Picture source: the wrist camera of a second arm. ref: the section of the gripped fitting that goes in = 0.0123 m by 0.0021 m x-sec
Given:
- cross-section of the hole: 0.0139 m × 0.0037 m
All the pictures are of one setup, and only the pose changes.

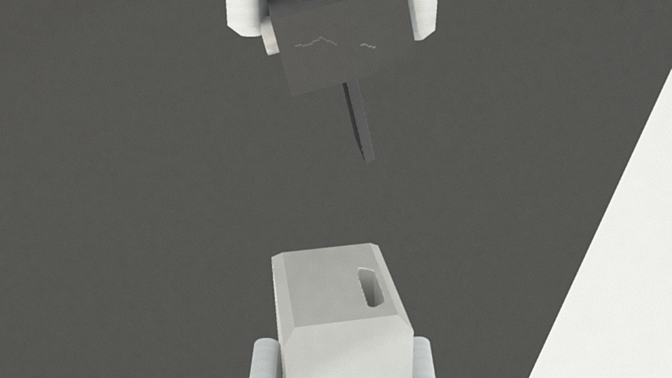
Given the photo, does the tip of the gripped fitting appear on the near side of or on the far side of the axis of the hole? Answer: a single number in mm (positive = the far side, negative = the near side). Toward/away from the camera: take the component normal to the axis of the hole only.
5
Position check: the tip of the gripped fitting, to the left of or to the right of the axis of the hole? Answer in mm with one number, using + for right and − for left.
-1
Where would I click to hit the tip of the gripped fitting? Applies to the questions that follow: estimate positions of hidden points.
x=365, y=150

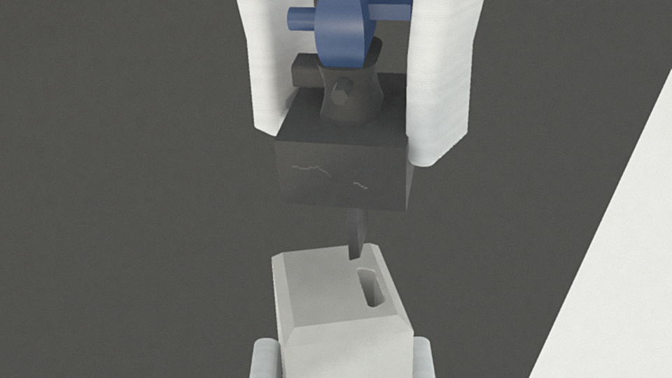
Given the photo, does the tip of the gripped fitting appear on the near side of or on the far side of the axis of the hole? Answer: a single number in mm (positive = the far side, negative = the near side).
2
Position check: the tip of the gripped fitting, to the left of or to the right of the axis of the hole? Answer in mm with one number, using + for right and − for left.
-2
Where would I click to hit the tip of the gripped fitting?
x=359, y=240

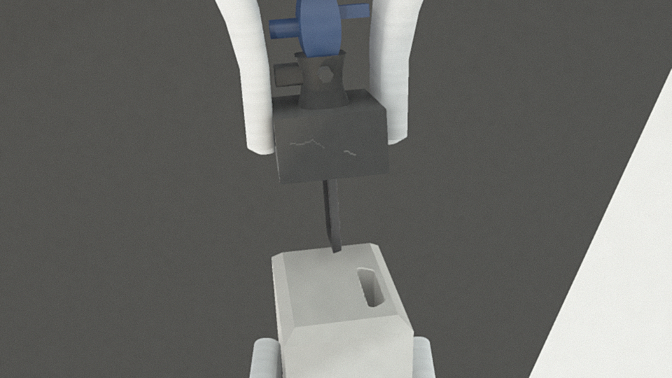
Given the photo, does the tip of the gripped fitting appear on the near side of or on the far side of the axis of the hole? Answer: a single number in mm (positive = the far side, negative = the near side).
13
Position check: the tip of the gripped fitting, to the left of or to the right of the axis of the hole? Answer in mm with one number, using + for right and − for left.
-8
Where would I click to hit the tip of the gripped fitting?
x=334, y=242

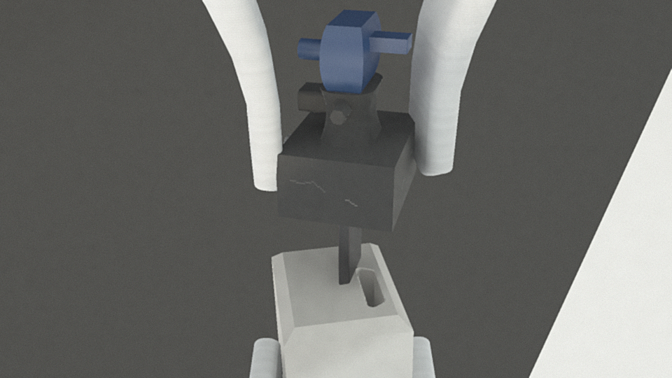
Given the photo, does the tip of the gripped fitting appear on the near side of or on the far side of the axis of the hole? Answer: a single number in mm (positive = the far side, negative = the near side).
4
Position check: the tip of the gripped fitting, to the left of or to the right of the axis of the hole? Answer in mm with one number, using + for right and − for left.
-4
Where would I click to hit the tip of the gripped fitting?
x=350, y=269
